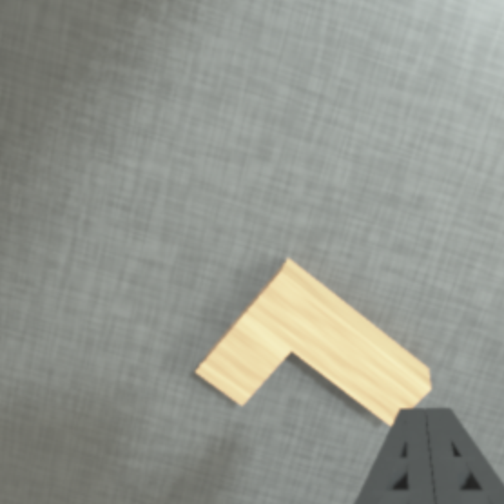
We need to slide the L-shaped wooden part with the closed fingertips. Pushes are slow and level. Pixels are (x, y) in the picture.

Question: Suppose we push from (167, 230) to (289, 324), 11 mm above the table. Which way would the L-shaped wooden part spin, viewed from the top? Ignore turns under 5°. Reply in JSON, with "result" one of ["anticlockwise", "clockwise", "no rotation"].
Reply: {"result": "no rotation"}
